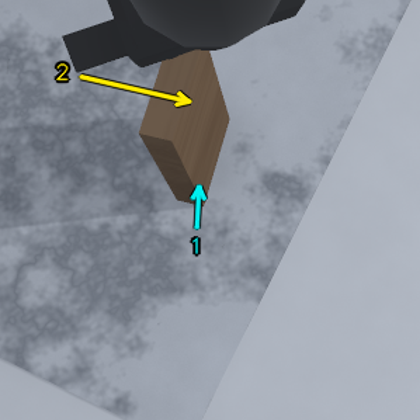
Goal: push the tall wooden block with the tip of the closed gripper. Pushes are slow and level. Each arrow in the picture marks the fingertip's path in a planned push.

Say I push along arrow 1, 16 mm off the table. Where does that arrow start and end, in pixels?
From (197, 227) to (199, 187)

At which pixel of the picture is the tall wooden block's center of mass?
(189, 125)

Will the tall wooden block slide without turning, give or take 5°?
Yes.
